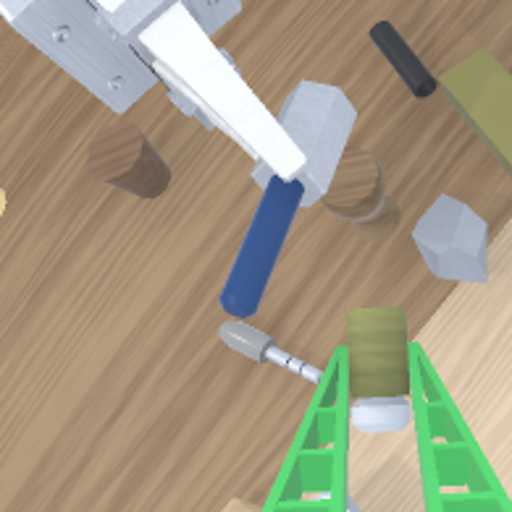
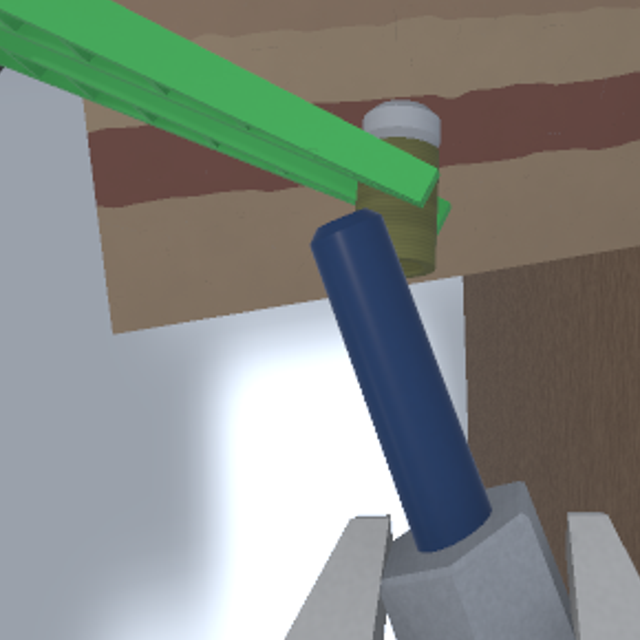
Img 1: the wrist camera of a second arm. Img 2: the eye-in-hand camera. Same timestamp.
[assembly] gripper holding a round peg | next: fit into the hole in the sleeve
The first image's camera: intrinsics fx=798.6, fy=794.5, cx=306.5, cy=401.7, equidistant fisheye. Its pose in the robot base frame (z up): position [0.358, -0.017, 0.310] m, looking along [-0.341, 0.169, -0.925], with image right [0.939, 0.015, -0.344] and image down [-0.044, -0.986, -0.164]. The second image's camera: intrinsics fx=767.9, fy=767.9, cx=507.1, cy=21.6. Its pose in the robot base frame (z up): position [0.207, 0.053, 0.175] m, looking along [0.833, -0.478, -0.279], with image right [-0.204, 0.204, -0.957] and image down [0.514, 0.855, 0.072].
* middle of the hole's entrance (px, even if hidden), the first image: (375, 310)
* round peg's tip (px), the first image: (235, 311)
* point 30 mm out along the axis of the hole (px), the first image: (366, 165)
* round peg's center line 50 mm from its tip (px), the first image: (311, 127)
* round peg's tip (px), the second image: (341, 218)
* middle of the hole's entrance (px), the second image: (392, 268)
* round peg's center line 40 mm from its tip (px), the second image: (483, 605)
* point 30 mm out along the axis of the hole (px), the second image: (376, 523)
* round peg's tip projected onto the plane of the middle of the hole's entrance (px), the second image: (343, 204)
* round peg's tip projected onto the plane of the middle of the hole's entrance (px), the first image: (235, 318)
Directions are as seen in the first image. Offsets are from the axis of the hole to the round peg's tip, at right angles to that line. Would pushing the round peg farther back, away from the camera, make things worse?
Yes
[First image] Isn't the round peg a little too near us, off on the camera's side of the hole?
No
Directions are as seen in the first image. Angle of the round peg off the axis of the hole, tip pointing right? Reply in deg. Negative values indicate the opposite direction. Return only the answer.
-21
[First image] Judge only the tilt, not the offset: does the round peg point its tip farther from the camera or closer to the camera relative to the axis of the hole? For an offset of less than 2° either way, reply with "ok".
closer
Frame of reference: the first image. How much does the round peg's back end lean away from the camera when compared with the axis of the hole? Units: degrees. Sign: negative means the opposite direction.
21
